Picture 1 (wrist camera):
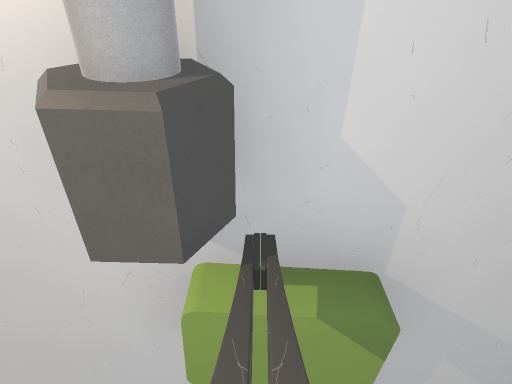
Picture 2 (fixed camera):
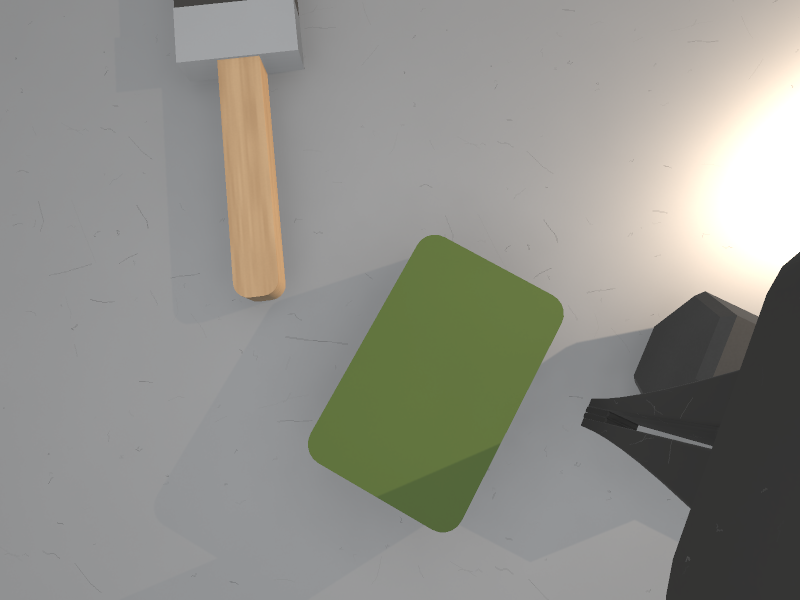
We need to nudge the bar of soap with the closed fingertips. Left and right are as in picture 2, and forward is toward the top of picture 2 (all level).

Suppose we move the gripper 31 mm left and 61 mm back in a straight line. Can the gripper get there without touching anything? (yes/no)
yes
